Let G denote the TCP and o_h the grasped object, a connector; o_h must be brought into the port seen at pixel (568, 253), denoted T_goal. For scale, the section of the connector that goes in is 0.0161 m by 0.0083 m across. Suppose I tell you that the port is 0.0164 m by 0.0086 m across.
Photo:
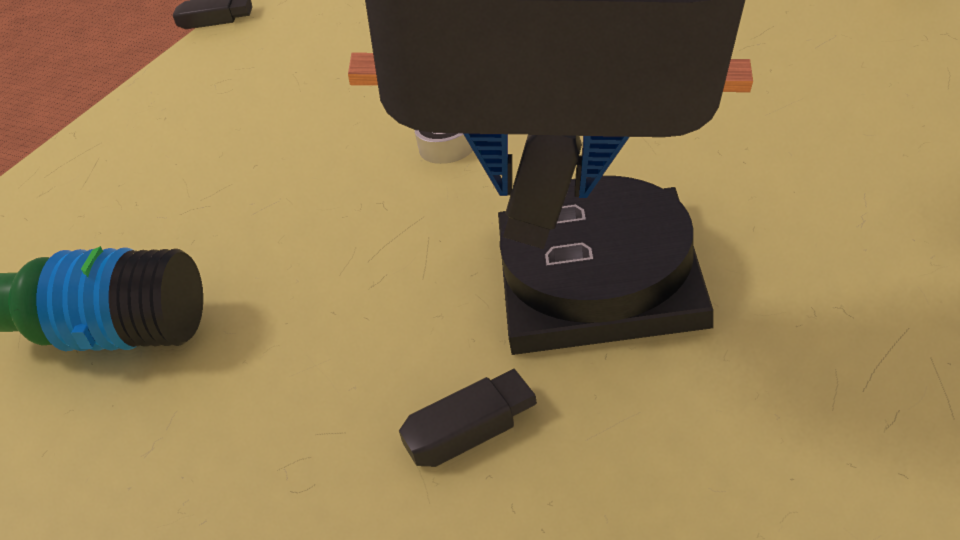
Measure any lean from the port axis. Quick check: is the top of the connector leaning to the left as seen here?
No.
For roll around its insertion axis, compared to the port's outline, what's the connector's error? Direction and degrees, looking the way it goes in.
Clockwise 14°
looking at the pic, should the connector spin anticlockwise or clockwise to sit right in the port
anticlockwise
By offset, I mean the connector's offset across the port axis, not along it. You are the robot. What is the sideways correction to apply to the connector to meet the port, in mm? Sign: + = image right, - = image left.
+16.0 mm
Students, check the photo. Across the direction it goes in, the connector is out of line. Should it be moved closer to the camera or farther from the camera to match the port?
Farther
